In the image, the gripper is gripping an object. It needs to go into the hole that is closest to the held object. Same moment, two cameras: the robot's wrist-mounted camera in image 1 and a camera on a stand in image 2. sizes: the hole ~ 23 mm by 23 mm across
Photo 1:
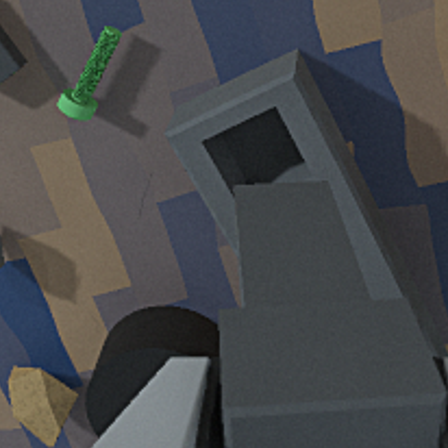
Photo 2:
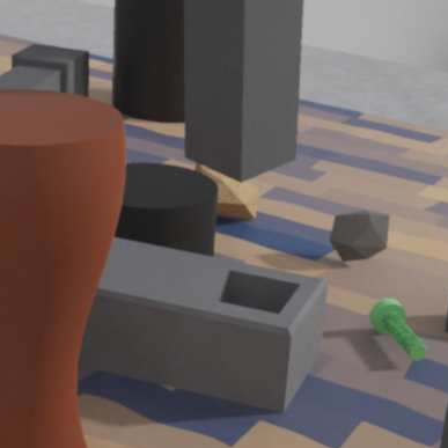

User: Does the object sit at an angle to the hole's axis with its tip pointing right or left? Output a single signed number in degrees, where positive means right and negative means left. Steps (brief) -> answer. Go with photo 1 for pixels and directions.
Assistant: Tip at (282, 226)
50 mm back along its center line: (302, 326)
If it were straight, that would be at (271, 338)
The difference has a component of 29.2 px right
At about 5.31 px/mm, that's 29.2 / 5.31 = 5.5 mm
Its tail end leans asin(5.5 / 50) = 6° that way, so its tip points left
Answer: -6
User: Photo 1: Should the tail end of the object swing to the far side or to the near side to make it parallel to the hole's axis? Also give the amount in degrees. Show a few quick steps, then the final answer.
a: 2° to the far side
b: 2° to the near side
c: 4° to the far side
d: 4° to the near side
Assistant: Tip at (282, 226)
50 mm back along its center line: (302, 326)
If it were straight, that would be at (271, 338)
The difference has a component of 14.0 px to the near side
At about 4.52 px/mm, that's 14.0 / 4.52 = 3.1 mm
Its tail end leans asin(3.1 / 50) = 4° that way, so its tip points to the far side
Answer: c
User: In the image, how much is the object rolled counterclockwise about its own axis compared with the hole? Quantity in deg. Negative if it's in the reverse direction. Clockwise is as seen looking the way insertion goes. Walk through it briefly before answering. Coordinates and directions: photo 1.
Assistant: Across its tip, its midline runs from (236, 228) to (328, 223)
Matched to the hole, that would run from (241, 246) to (323, 205)
So it's rolled about 25° clockwise
Answer: -25
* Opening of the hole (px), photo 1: (257, 158)
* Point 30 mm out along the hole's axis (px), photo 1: (249, 201)
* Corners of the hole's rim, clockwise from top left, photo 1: (201, 141), (275, 106), (312, 176), (240, 209)
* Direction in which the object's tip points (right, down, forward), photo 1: [-0.12, -0.55, 0.83]
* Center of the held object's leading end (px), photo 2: (240, 158)
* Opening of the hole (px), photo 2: (253, 291)
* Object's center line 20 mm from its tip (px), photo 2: (241, 90)
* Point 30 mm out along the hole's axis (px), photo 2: (261, 196)
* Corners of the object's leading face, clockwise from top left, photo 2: (184, 157), (240, 136), (296, 159), (241, 182)
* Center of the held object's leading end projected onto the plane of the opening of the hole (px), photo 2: (230, 297)
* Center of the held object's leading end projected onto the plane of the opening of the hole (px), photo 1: (288, 162)
